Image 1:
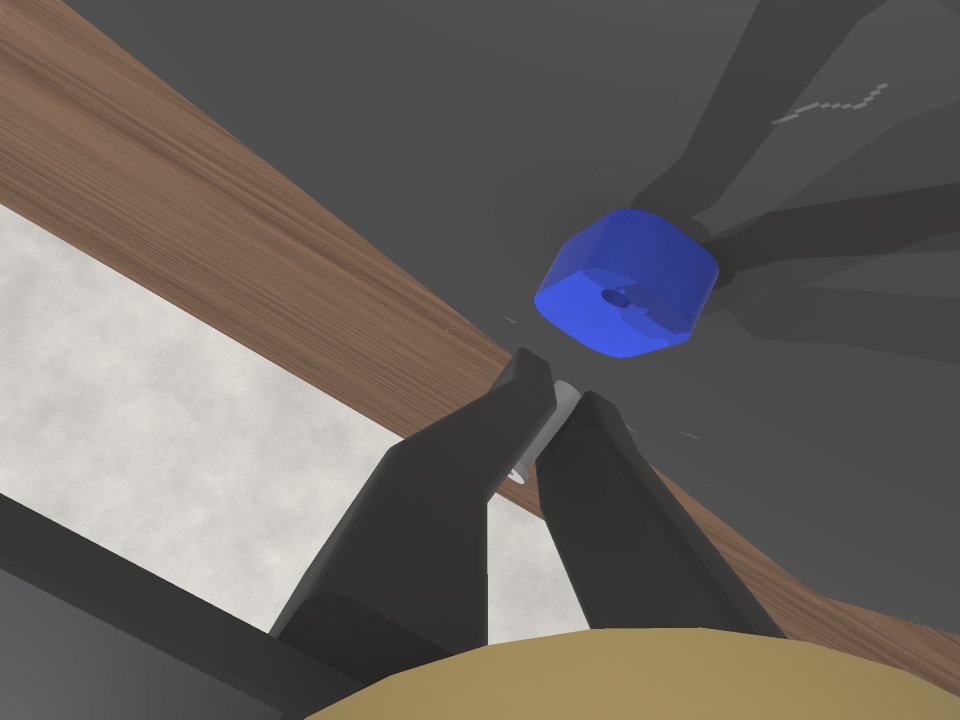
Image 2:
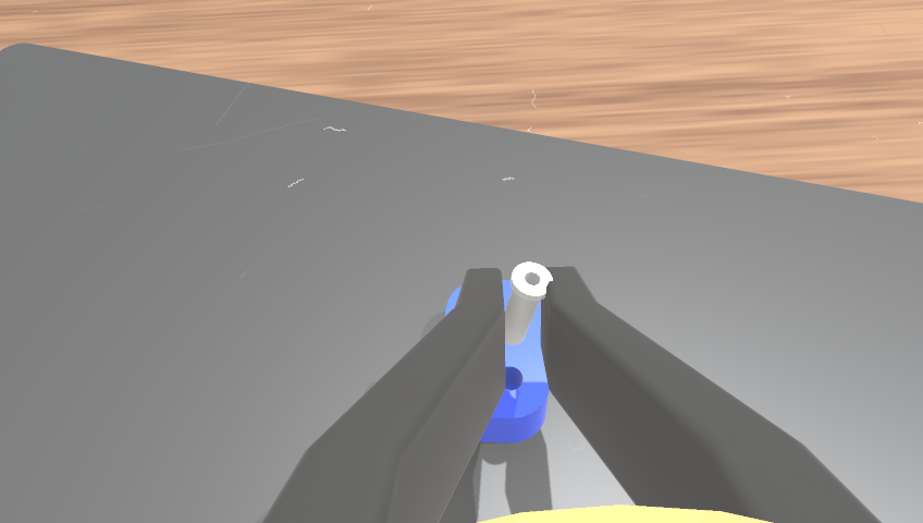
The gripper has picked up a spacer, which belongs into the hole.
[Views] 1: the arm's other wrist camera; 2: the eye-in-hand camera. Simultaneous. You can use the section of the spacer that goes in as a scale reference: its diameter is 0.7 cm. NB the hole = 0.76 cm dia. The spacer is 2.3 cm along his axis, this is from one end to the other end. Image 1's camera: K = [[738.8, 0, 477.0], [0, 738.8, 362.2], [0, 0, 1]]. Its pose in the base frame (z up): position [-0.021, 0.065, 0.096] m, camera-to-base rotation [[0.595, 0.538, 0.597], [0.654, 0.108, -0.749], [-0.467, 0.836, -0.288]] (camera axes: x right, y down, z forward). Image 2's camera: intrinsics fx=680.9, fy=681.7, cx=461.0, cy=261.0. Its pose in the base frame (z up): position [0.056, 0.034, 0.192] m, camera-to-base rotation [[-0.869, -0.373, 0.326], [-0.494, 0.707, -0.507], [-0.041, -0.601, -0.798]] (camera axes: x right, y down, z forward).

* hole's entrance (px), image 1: [615, 298]
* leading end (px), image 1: [569, 390]
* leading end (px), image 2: [511, 332]
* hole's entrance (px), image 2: [509, 378]
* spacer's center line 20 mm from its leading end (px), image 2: [529, 287]
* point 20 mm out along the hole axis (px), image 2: [510, 342]
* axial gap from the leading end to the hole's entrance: 26.1 mm
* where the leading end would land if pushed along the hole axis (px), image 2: [509, 380]
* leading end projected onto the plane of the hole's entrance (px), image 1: [616, 297]
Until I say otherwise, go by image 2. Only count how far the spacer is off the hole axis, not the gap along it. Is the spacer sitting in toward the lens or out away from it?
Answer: in
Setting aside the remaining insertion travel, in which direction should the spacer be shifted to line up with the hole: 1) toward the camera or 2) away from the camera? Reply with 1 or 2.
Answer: 2
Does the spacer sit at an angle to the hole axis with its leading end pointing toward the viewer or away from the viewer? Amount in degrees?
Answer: toward, 2 degrees
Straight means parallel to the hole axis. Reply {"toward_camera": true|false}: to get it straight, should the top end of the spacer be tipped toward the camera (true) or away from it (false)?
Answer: {"toward_camera": true}
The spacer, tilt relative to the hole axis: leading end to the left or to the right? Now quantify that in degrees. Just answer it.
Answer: left, 11 degrees
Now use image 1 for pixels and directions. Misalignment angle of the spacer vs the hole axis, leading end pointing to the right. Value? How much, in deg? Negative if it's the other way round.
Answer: 11
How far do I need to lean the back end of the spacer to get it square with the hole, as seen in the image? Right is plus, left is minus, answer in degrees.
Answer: 11°
